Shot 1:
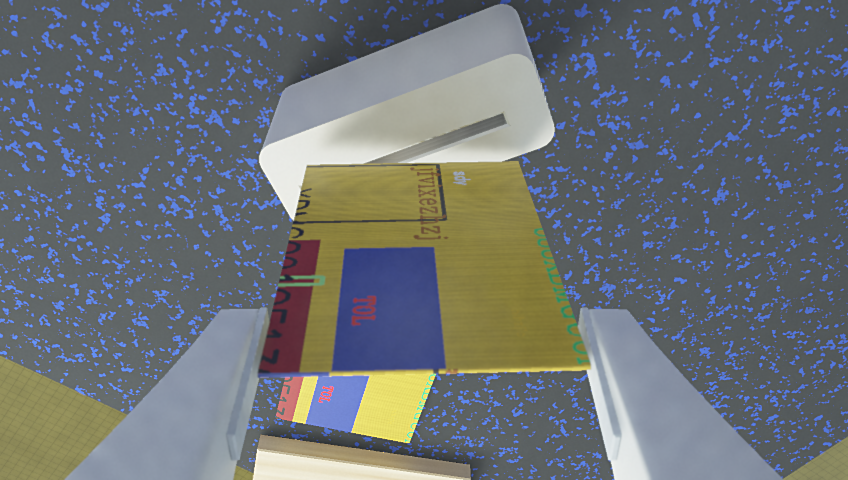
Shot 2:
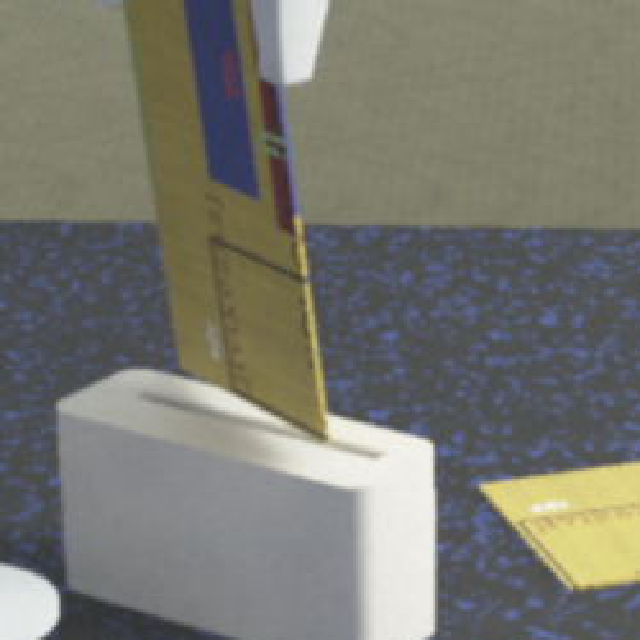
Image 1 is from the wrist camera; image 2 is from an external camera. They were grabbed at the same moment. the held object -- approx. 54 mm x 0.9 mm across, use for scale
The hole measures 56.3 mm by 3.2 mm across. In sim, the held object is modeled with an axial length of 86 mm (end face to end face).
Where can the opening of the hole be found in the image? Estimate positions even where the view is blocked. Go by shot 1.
(401, 156)

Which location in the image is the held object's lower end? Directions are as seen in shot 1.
(412, 164)

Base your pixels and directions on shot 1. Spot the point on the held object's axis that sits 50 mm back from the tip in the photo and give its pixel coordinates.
(418, 261)

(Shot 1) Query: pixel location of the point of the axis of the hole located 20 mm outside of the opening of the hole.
(399, 196)

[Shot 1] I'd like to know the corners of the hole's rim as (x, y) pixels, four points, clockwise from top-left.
(301, 186), (503, 114), (507, 124), (306, 196)

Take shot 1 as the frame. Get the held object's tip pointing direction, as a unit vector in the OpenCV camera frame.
[-0.04, -0.47, 0.88]

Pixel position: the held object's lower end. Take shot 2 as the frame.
(252, 405)

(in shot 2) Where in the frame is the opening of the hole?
(257, 424)

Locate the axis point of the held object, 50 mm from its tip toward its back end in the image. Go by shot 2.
(216, 156)

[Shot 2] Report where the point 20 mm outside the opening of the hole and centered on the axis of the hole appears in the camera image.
(254, 325)

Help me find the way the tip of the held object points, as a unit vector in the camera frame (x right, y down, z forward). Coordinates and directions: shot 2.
[0.10, 0.89, 0.45]

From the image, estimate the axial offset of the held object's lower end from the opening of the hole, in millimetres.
3 mm

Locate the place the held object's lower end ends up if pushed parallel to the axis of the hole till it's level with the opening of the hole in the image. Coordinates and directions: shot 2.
(253, 418)

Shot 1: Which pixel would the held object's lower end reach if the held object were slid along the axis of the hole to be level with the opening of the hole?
(412, 159)

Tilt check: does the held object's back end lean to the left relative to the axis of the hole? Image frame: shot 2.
yes

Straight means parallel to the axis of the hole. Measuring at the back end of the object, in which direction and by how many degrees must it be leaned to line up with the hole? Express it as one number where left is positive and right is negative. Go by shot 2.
-6°

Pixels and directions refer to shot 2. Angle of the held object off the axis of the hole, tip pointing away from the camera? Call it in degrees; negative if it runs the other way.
1

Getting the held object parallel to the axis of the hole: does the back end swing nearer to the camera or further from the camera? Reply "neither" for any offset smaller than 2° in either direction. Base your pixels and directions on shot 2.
neither

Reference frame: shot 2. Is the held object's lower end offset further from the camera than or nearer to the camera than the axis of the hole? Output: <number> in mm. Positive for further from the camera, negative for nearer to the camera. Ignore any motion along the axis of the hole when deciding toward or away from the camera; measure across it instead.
3

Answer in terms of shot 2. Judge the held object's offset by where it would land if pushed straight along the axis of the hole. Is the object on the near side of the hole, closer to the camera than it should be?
No

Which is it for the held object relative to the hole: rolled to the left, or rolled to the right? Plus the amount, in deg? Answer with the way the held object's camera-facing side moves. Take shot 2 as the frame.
left, 22°

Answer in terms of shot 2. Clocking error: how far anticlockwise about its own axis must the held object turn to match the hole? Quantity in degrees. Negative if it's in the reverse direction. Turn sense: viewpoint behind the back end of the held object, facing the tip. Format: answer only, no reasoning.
22

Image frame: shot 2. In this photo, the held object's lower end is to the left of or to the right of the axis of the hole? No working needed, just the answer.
left

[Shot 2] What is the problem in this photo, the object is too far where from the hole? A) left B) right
A

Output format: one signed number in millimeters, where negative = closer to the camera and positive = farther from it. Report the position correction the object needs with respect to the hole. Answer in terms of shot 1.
-1

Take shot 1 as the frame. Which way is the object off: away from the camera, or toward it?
away
